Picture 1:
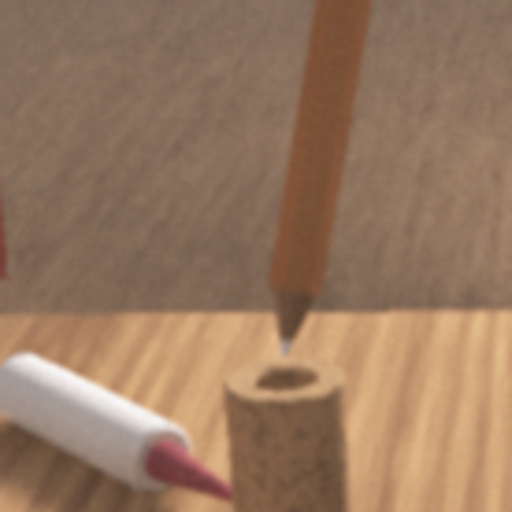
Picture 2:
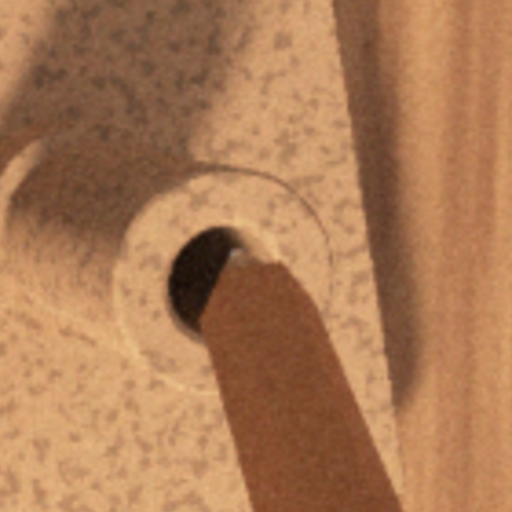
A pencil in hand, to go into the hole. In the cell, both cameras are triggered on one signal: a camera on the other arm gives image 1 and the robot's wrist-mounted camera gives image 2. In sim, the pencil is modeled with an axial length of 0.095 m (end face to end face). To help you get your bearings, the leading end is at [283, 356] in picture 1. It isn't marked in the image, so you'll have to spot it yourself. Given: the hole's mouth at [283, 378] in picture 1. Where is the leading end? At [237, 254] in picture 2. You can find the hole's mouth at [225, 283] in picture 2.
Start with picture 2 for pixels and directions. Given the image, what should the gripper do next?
Swing the pencil's tail end 20° up in the image and 4° away from the camera, pivoting on its leading end. Move the pencil 2.3 mm down in the image and 1.6 mm away from the camera. Then slide it straight in.
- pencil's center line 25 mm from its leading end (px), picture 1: [312, 189]
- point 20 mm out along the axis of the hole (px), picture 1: [275, 251]
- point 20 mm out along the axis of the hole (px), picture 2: [323, 318]
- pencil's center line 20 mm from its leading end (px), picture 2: [279, 376]
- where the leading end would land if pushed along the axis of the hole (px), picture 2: [217, 248]
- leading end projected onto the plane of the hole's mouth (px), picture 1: [285, 385]
